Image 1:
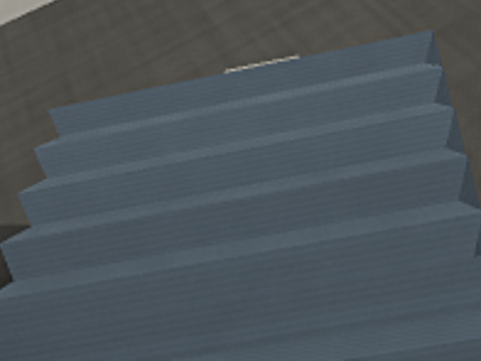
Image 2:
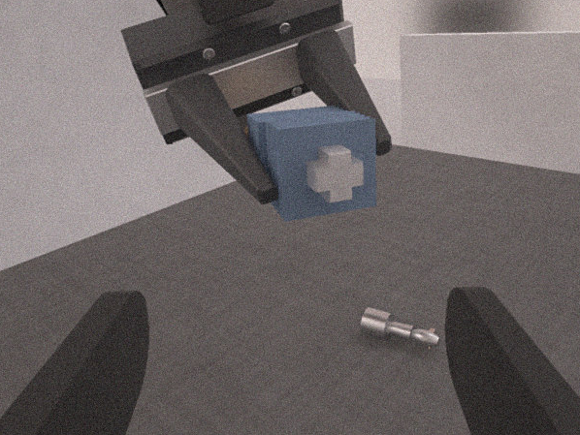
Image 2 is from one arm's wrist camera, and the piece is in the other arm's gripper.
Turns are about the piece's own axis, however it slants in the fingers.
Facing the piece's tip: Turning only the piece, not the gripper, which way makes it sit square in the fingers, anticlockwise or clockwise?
anticlockwise
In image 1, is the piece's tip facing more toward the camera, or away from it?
away
